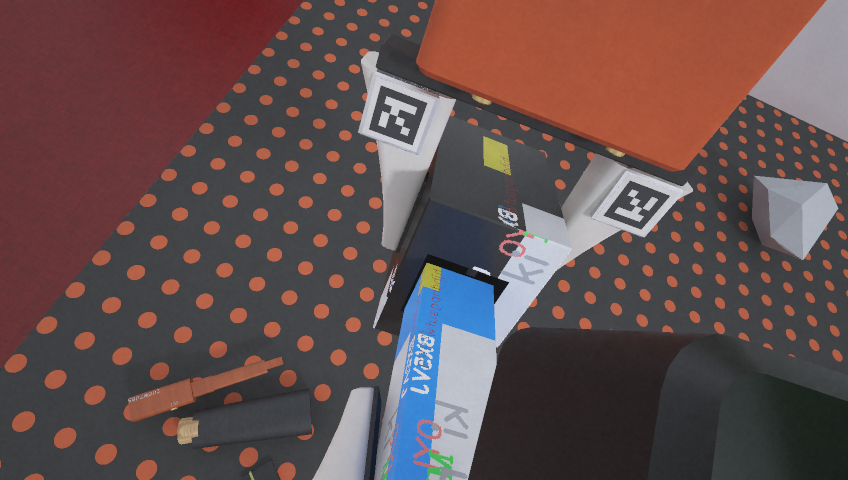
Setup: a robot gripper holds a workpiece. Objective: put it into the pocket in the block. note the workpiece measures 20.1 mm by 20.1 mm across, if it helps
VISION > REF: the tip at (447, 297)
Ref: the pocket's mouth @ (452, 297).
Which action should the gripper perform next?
It's lined up and straight, so push it straight in.
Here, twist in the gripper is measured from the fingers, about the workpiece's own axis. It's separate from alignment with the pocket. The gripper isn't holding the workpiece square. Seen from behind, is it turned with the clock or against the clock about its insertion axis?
It's turned with the clock.
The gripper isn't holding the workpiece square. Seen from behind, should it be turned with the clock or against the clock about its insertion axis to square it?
It should be turned against the clock.
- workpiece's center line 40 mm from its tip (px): (436, 426)
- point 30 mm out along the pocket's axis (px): (445, 384)
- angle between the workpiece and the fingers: 6 degrees
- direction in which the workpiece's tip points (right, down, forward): [0.10, -0.59, 0.80]
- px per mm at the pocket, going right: 3.4
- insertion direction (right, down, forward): [0.11, -0.60, 0.80]
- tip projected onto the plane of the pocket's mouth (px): (447, 293)
